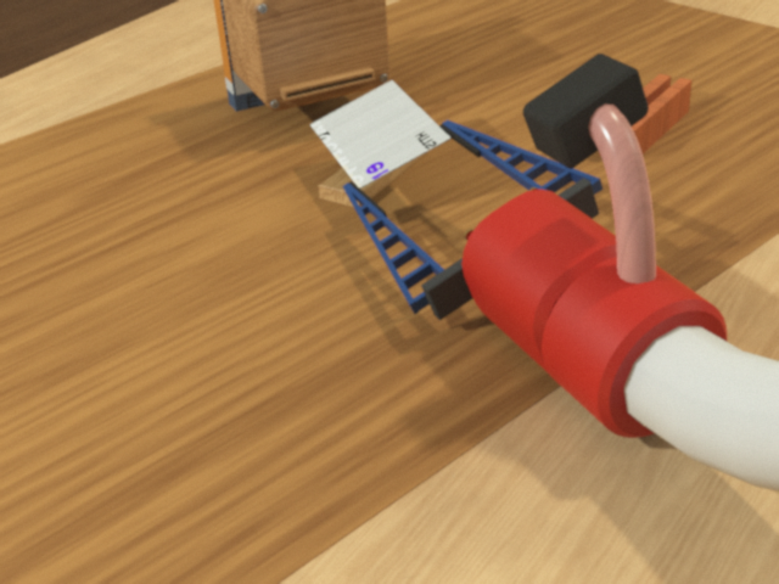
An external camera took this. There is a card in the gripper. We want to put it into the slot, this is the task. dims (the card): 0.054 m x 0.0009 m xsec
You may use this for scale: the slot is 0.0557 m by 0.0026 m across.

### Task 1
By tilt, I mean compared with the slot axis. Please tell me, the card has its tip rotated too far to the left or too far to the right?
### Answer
Too far to the right.
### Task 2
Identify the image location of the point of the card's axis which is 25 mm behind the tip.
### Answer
[365, 119]
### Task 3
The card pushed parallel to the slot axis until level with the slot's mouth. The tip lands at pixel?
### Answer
[330, 85]
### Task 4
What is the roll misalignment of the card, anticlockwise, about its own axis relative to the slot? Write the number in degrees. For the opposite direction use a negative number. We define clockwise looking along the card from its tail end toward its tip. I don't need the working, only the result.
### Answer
18
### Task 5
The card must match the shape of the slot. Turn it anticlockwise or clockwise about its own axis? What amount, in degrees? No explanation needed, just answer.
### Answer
Clockwise, 18 deg
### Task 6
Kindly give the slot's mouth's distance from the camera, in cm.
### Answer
65.6 cm
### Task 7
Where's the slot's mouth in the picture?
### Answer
[330, 85]
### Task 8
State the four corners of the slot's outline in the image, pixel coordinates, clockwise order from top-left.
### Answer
[286, 93], [372, 73], [372, 77], [287, 98]
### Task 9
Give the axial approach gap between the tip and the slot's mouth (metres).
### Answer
0.0308 m
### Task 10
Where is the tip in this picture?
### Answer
[351, 102]
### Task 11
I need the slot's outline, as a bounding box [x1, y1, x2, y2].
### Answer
[286, 73, 372, 98]
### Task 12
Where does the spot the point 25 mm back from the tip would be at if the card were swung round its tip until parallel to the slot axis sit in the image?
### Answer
[369, 118]
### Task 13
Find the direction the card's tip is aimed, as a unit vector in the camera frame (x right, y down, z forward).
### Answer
[-0.35, -0.50, 0.79]
